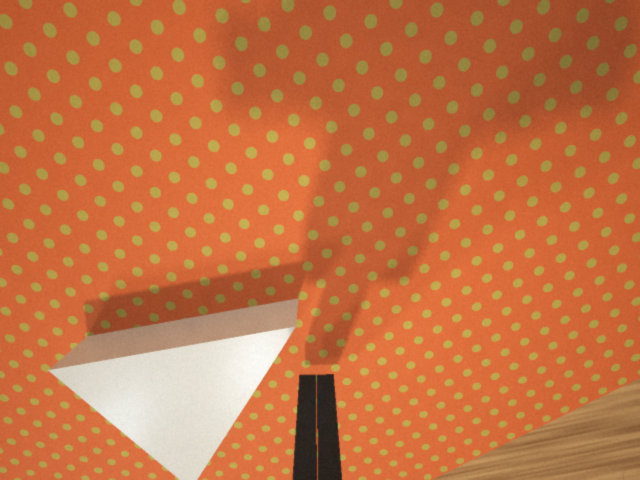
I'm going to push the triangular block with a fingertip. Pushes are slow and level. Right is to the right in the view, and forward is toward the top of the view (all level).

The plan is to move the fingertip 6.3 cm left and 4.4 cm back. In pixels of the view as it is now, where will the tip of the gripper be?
(164, 470)

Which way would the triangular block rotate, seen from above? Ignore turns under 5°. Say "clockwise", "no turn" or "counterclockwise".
clockwise

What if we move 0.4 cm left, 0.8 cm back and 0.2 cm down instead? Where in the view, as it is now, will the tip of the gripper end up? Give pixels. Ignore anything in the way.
(307, 396)
